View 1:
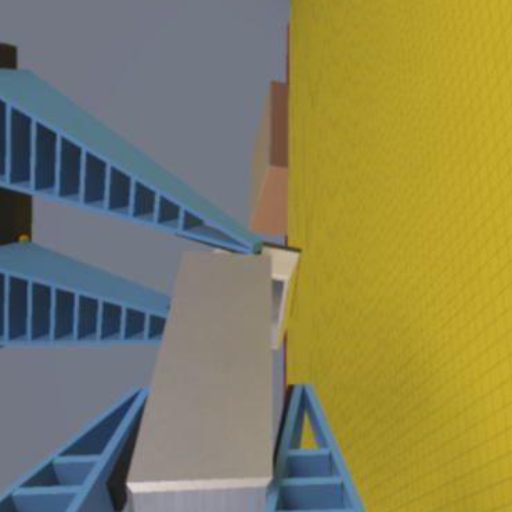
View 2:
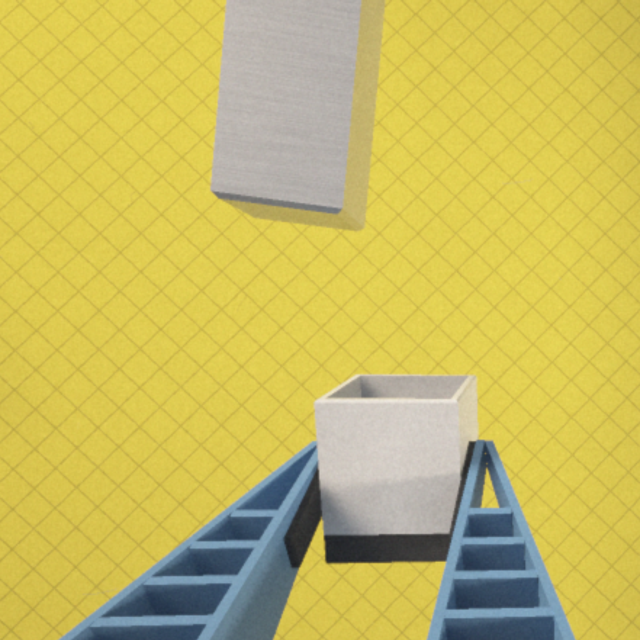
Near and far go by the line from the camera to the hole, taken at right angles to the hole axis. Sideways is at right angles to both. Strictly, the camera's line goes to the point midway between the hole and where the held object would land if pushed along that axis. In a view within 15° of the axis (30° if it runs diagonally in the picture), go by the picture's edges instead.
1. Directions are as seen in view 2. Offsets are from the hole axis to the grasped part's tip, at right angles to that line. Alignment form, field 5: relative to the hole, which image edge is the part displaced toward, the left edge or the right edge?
Left edge
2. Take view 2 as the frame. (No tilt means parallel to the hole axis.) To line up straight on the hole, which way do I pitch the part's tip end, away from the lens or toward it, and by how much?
Away from the lens, 8°
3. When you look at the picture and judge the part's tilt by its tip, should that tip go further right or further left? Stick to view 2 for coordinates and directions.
The tip should go further right.
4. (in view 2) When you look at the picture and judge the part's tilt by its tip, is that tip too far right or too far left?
The tip is too far left.
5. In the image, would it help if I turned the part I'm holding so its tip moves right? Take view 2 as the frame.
Yes
